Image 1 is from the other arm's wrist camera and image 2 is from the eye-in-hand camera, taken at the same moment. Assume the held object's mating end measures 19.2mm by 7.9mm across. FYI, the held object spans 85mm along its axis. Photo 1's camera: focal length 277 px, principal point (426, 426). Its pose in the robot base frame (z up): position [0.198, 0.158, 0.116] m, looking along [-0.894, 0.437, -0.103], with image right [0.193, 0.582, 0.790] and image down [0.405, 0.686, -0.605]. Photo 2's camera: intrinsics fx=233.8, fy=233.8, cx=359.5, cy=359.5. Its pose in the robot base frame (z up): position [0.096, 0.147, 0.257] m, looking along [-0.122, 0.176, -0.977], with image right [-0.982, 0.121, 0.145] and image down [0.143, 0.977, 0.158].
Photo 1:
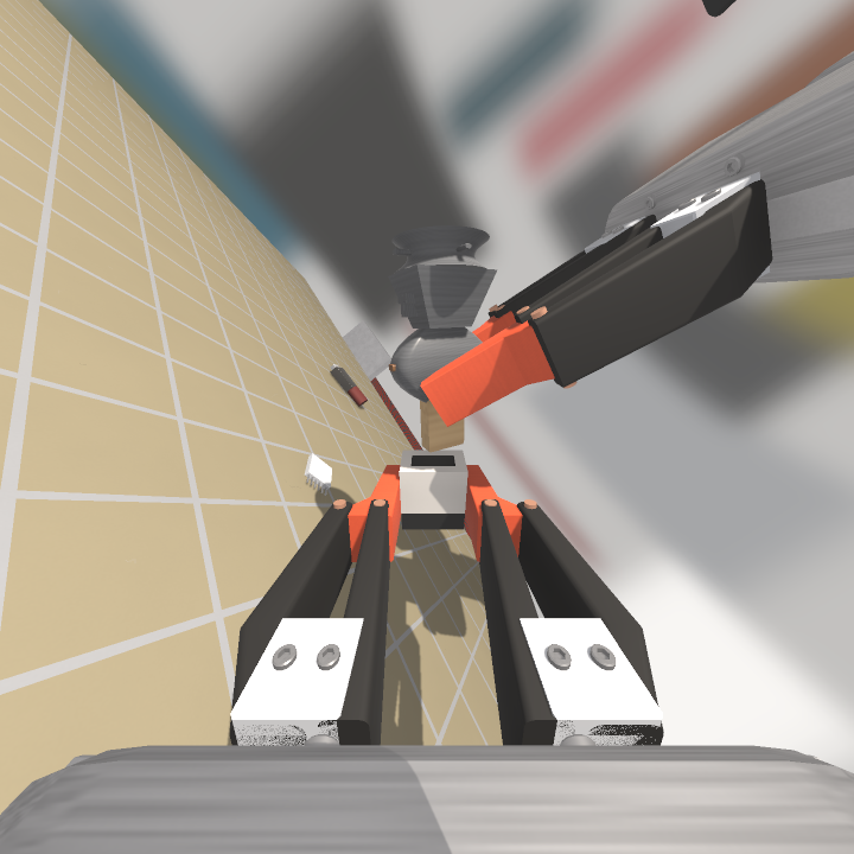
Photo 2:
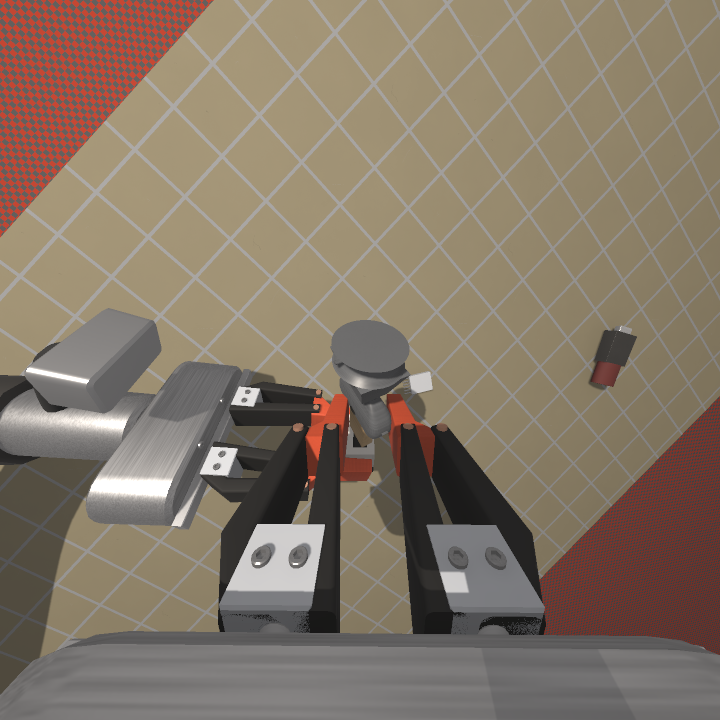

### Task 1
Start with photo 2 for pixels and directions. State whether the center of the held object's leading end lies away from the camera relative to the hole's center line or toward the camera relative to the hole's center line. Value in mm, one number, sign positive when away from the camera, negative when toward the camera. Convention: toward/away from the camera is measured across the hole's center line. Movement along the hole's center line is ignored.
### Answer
-4.7
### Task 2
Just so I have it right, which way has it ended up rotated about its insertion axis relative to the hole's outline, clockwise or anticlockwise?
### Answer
Anticlockwise
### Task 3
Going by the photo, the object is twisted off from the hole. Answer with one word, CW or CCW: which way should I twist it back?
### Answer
CW
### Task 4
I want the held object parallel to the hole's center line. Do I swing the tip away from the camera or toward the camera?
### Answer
Away
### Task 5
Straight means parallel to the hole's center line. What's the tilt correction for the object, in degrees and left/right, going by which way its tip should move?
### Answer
4° right
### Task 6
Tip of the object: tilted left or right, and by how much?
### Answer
Left by 4°
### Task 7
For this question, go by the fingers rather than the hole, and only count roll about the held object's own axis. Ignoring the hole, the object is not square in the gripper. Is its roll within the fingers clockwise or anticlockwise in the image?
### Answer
Anticlockwise
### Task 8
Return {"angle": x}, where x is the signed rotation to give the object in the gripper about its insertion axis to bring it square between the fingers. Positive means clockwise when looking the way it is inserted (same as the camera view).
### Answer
{"angle": 28}
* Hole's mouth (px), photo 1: (433, 460)
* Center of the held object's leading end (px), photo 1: (443, 445)
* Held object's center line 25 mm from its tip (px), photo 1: (442, 395)
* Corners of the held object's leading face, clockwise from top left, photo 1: (422, 446), (454, 438), (462, 443), (430, 452)
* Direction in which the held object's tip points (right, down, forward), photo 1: [0.03, 0.93, 0.35]
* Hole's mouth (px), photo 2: (360, 433)
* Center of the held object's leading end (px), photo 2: (360, 434)
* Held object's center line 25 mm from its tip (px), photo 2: (362, 414)
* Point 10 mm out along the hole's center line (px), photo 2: (359, 426)
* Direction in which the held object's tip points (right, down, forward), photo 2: [-0.05, 0.71, 0.70]
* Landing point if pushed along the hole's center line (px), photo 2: (360, 439)
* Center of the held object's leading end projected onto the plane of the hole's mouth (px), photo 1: (442, 460)
